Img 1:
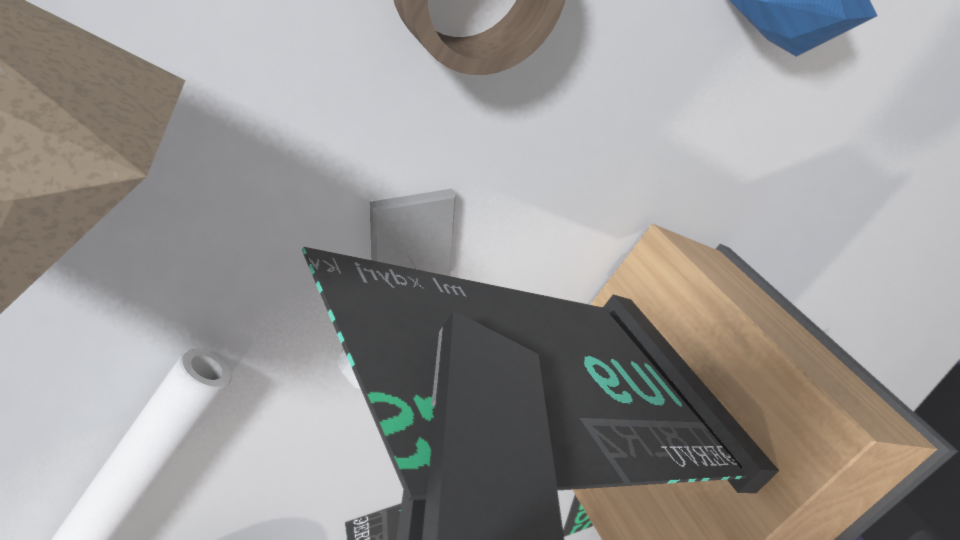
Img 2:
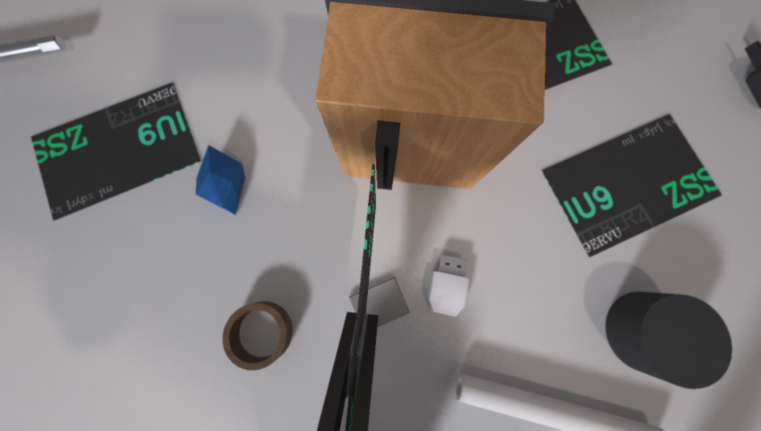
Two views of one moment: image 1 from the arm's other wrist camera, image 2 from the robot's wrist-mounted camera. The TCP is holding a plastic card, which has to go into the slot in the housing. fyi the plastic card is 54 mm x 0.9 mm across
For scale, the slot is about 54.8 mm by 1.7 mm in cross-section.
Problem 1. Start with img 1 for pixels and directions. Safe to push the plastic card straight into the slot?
No. Swing the plastic card's back end 2° up in the image, pivoting on its tip. Shift the plastic card 6 mm away from the camera. Then push it straight in.
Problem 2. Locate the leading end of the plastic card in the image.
[666, 383]
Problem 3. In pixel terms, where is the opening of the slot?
[667, 382]
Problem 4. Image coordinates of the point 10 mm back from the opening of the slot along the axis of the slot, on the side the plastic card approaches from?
[643, 377]
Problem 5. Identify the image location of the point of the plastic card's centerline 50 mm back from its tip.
[513, 368]
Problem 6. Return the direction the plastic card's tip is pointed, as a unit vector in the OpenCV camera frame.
[0.75, 0.17, 0.64]
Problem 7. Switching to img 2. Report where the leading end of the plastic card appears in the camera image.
[374, 188]
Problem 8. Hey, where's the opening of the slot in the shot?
[385, 171]
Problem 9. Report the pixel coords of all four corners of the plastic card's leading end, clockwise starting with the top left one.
[372, 165], [374, 165], [376, 204], [374, 204]
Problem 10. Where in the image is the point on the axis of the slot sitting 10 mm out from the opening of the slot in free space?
[382, 193]
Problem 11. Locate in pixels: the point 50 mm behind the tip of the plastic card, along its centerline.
[362, 315]
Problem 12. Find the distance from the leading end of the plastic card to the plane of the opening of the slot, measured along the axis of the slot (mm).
9 mm
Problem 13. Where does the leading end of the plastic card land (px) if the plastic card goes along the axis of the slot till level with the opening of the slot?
[377, 166]
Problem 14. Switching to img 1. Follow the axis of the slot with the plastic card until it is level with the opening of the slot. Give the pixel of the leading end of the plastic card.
[689, 387]
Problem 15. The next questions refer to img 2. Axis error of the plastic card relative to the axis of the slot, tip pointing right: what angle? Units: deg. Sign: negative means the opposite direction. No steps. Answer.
-1
